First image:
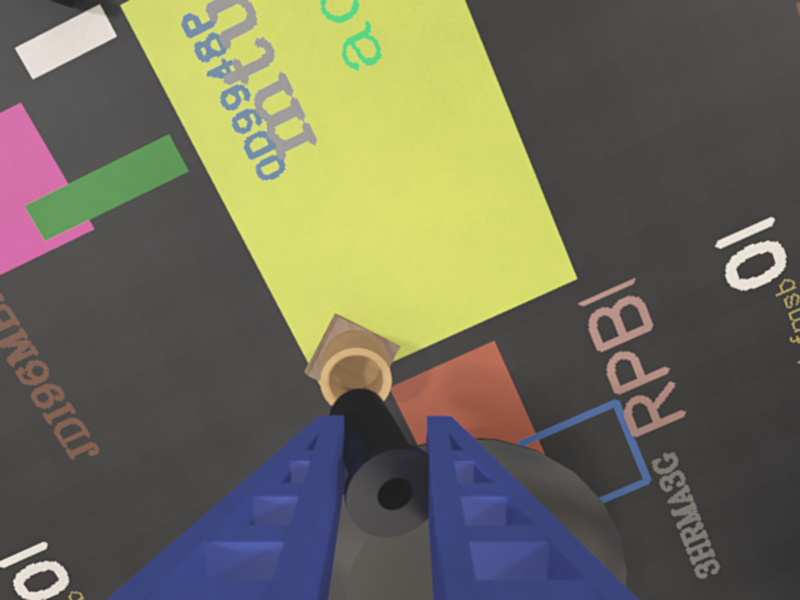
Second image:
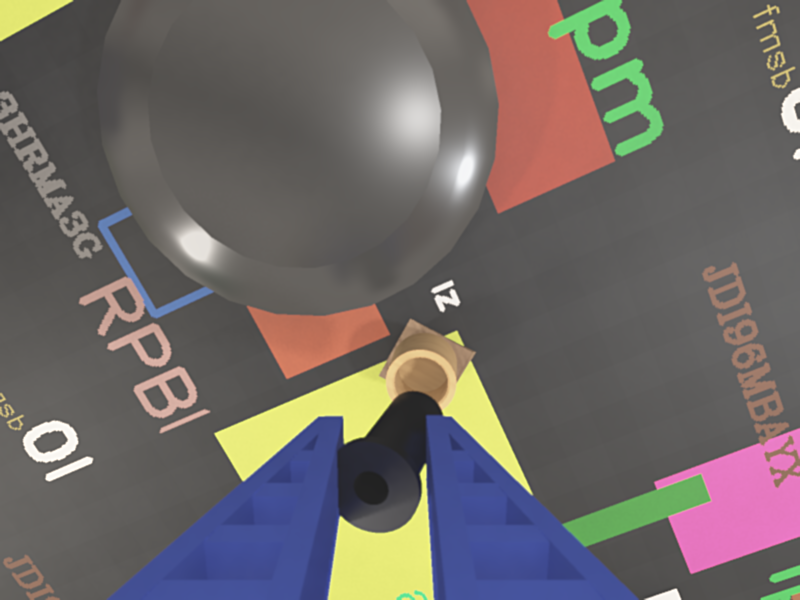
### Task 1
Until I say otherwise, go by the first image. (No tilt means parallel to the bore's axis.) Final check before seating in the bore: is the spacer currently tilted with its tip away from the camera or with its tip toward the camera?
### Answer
It is tilted with its tip 2° toward the camera.

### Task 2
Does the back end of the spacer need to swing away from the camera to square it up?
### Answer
No

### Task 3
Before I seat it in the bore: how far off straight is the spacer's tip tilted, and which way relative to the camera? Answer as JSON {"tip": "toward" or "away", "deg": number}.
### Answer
{"tip": "toward", "deg": 2}

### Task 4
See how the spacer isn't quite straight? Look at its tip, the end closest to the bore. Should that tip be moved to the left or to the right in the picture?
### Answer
Right

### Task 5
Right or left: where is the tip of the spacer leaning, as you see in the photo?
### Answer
left

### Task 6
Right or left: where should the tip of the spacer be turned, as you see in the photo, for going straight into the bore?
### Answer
right
